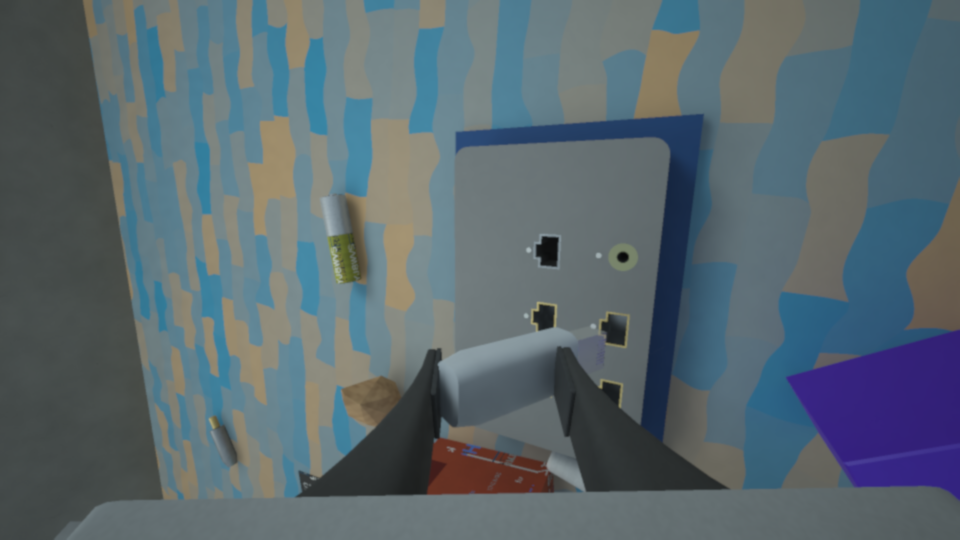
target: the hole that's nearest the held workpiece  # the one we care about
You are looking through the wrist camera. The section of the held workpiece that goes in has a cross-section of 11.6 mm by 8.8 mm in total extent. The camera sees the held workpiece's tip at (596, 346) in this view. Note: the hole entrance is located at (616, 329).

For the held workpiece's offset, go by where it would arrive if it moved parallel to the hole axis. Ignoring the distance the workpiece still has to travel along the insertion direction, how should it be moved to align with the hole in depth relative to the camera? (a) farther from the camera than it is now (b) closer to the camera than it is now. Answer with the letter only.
a

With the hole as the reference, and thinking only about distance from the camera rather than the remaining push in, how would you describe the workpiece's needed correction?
Further from the camera

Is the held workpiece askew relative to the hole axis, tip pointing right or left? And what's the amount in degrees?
right, 29°

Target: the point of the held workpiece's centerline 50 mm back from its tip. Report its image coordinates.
(460, 390)

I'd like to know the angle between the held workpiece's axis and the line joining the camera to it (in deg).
41°

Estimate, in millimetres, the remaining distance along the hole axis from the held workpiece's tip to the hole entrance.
29.6 mm

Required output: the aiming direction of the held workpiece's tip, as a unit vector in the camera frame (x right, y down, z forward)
[0.82, -0.08, 0.57]

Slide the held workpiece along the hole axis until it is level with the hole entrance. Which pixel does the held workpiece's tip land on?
(608, 318)

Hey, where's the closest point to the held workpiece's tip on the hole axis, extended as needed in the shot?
(605, 360)

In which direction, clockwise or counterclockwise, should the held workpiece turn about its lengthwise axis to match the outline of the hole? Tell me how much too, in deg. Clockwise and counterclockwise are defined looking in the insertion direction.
clockwise, 1°

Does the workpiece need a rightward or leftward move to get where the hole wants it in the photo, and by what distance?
Rightward, 3.9 mm
